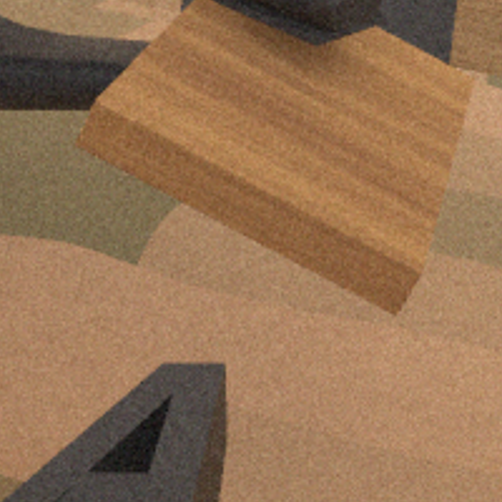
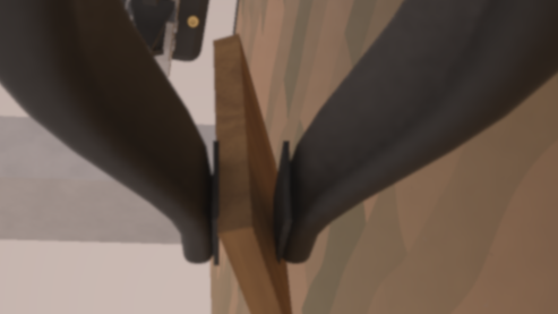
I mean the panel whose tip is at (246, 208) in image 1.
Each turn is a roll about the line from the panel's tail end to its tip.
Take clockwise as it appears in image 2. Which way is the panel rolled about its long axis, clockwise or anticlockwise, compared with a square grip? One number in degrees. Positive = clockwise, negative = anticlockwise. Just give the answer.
-16

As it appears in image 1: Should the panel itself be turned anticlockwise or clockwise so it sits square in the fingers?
anticlockwise

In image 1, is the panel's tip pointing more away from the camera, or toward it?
toward

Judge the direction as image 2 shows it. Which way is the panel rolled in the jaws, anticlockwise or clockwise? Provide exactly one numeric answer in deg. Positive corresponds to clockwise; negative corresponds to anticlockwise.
-16
